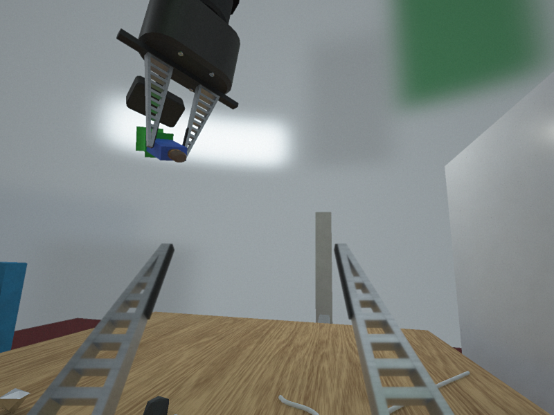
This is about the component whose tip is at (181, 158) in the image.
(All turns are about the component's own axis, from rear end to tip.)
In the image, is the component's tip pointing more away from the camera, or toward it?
toward
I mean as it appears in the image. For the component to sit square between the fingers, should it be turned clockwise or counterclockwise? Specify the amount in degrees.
19 degrees clockwise
